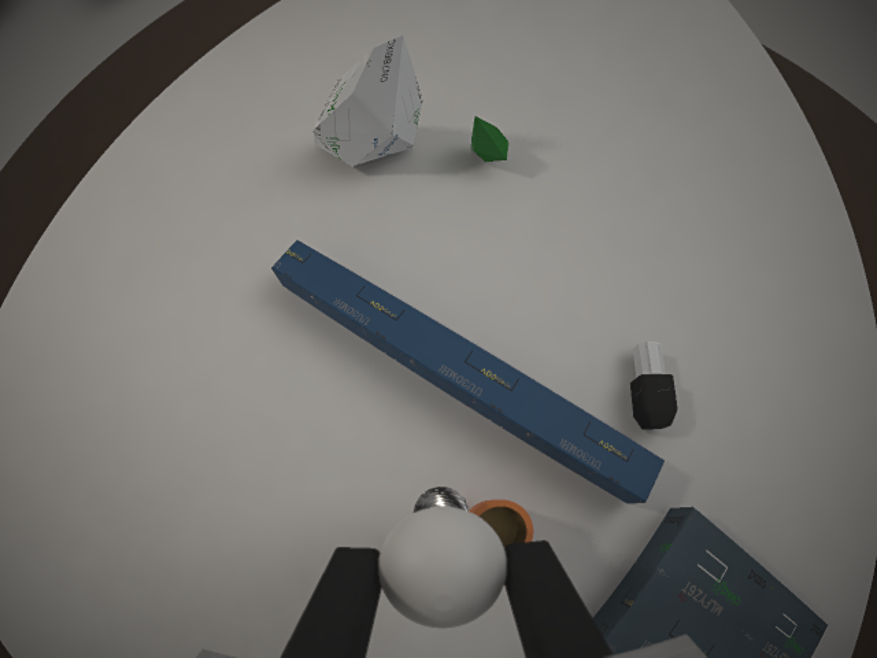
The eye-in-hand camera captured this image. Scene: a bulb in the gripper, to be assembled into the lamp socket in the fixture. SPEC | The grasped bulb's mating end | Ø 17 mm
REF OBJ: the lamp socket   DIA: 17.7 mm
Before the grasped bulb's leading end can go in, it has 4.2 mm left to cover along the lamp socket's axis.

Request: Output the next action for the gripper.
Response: Swing the bulb's back end 22° toward the top of the picture, pivoting on its leading end. Move the bulb 19 mm right and 8 mm toward the bottom of the picture. Then push it straight in.

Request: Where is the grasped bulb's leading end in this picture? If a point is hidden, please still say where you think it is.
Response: (440, 509)

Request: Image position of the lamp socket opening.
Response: (499, 532)

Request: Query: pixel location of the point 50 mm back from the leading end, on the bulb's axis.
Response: (443, 602)

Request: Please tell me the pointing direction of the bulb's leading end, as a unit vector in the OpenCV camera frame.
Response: [0.02, 0.02, 1.00]

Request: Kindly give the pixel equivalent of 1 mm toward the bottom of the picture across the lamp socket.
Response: 3.0

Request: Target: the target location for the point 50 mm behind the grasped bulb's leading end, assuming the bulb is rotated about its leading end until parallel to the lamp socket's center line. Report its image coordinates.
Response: (438, 515)

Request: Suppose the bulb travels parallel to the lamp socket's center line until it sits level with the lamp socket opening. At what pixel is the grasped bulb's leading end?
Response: (441, 509)
